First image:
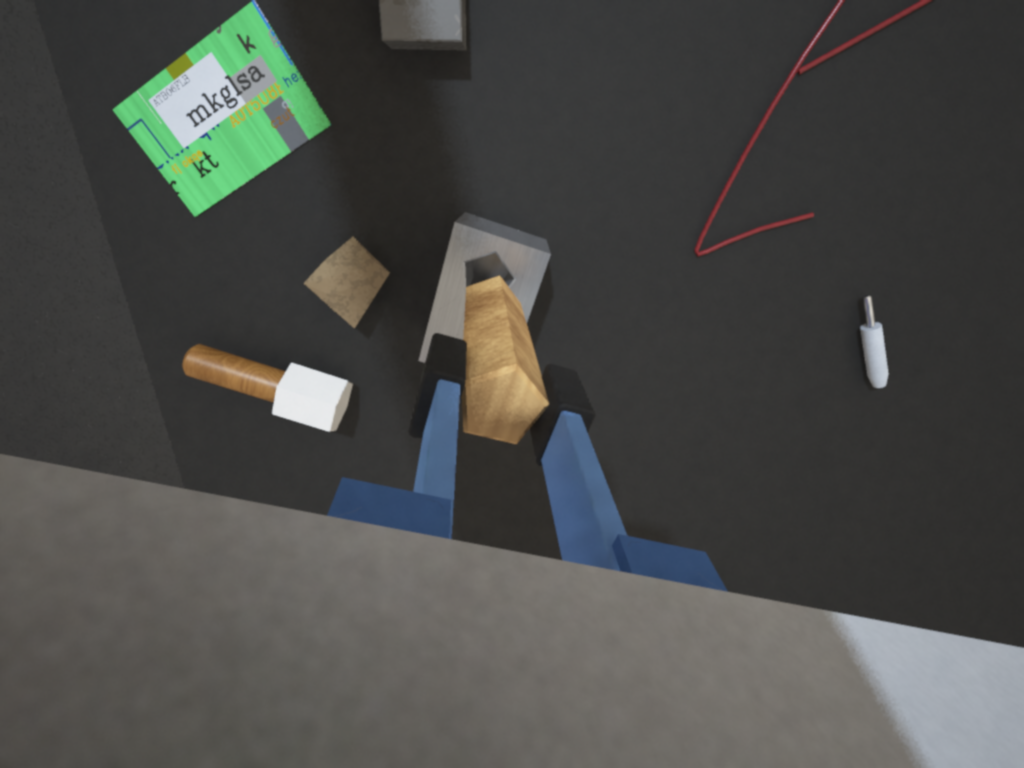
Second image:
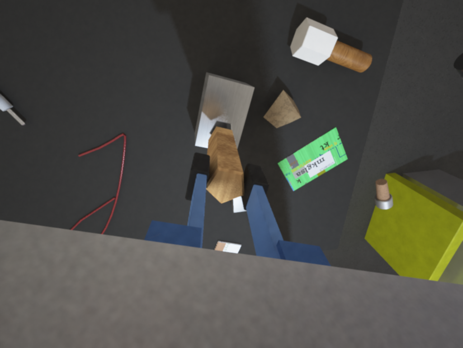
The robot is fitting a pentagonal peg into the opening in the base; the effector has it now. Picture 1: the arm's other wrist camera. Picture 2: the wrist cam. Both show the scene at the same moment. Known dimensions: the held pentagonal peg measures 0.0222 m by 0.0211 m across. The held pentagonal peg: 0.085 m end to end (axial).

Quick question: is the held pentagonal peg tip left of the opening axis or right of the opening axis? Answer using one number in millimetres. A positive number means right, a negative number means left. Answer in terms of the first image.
3.1
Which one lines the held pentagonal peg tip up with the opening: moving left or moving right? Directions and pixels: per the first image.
left
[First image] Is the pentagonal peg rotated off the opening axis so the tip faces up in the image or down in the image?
up
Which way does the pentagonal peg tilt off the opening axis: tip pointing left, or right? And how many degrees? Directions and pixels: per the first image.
5° left
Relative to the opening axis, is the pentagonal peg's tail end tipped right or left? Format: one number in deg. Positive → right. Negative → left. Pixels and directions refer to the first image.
5
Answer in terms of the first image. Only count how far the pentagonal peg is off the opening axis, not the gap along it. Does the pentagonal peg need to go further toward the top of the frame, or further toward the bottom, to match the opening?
Further toward the top
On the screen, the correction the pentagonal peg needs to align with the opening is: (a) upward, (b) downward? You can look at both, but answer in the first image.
(a) upward
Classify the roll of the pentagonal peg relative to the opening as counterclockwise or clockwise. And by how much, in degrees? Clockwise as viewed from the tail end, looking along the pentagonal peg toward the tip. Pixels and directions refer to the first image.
0°
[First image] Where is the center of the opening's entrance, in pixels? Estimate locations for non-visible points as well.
(487, 279)
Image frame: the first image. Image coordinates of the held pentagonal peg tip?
(491, 303)
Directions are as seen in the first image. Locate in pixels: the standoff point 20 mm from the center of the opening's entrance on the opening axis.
(484, 290)
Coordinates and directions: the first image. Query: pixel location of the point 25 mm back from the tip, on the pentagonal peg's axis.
(493, 324)
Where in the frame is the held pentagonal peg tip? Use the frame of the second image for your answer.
(221, 138)
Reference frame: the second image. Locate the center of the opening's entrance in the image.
(221, 132)
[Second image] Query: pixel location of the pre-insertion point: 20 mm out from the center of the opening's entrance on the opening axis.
(224, 138)
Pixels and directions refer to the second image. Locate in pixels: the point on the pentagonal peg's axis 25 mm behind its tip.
(222, 148)
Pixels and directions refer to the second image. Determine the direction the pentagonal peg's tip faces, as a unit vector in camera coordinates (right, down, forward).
[-0.07, -0.44, 0.89]
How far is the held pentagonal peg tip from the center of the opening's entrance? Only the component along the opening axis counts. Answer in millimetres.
27.7 mm
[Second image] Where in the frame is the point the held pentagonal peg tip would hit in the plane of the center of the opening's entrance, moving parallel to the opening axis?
(218, 129)
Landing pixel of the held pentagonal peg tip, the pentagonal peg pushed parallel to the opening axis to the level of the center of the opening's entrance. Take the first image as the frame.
(494, 286)
